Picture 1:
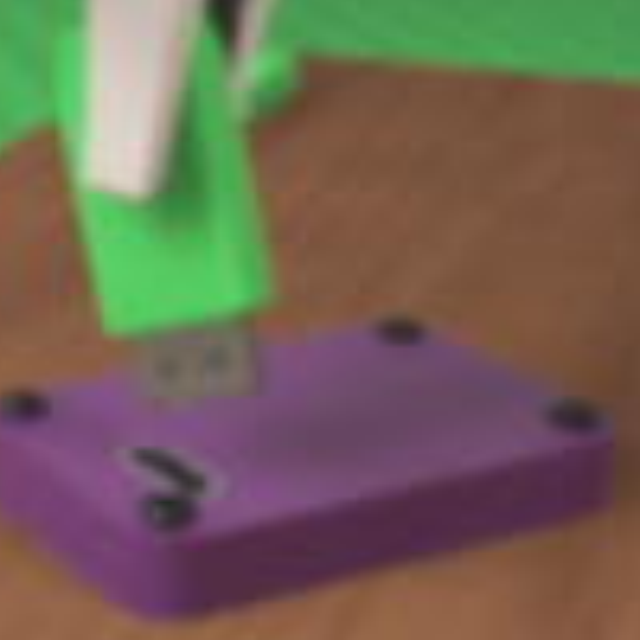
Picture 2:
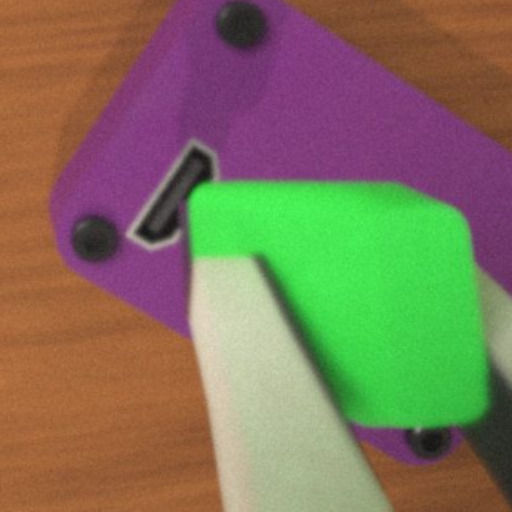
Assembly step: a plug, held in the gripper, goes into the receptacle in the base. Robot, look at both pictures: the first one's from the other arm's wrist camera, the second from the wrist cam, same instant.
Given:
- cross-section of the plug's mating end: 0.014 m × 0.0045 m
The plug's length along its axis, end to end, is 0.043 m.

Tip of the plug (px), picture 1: [208, 399]
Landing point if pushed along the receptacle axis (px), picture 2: [179, 227]
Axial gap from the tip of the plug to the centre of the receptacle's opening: 9.6 mm
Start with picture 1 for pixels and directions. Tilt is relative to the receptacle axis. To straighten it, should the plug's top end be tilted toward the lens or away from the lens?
Toward the lens, 15 degrees.
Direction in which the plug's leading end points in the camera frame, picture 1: [0.22, 0.97, 0.12]
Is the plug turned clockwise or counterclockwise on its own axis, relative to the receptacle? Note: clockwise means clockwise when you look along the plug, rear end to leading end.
Counterclockwise
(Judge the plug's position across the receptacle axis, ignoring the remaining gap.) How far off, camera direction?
1.4 mm too close to the camera.
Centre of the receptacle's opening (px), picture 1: [172, 471]
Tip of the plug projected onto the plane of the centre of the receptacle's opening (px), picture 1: [205, 477]
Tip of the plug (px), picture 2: [198, 257]
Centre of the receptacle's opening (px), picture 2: [177, 198]
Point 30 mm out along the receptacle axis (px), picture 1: [180, 217]
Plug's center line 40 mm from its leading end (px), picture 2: [409, 307]
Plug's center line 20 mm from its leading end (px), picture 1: [171, 222]
